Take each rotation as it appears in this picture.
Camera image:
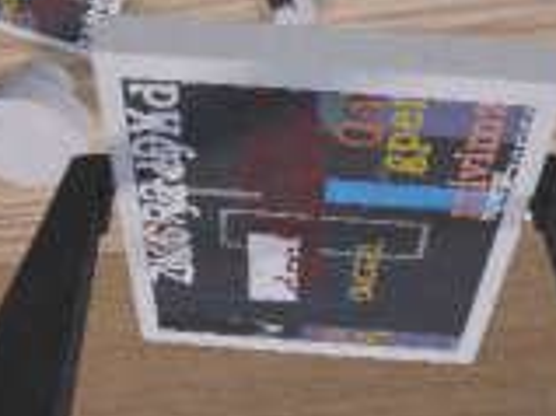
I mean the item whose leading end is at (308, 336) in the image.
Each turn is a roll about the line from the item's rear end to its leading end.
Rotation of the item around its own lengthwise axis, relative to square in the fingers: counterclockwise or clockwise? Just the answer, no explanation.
clockwise

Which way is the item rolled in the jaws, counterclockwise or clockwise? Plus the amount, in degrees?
5° clockwise
